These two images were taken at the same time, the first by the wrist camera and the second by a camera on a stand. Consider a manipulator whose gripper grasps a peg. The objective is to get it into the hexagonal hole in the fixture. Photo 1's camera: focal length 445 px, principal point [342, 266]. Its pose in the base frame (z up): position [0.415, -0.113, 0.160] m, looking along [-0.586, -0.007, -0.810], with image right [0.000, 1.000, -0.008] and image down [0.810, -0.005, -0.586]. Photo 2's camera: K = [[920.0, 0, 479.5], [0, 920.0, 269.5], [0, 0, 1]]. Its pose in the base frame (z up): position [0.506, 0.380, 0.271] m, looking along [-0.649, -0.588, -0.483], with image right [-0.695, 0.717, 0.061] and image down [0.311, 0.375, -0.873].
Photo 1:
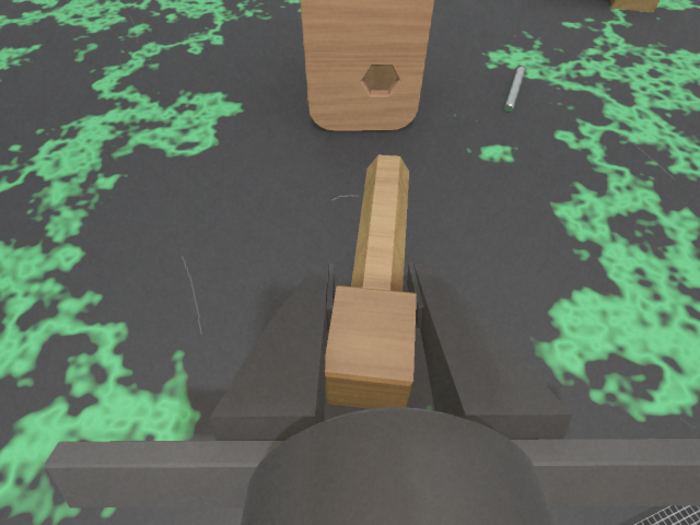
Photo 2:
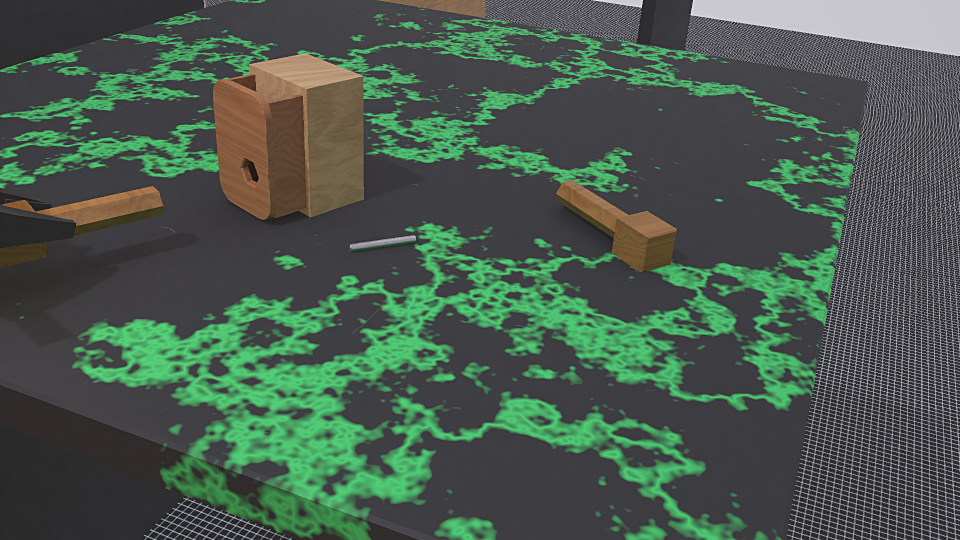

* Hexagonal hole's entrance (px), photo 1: [380, 81]
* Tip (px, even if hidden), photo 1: [388, 168]
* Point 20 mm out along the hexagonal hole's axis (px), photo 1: [382, 105]
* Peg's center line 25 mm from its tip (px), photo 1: [384, 212]
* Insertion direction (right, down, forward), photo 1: [0.00, -0.81, 0.59]
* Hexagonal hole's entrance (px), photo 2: [249, 172]
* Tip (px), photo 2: [158, 200]
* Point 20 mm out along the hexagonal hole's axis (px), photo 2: [222, 180]
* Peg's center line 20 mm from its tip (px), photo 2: [124, 207]
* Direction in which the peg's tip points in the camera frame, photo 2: [0.78, -0.27, 0.57]
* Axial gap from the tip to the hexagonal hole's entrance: 63.6 mm
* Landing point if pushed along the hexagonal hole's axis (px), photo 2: [249, 174]
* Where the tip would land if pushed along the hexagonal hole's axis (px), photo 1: [380, 83]
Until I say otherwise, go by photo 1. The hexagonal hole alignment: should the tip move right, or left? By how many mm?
Right, 0.1 mm
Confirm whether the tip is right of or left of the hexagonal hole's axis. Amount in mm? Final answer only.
Left, 0.1 mm
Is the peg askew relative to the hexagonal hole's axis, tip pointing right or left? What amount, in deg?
Right, 7°
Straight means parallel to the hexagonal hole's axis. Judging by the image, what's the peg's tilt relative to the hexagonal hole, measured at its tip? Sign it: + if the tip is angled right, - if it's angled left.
7°
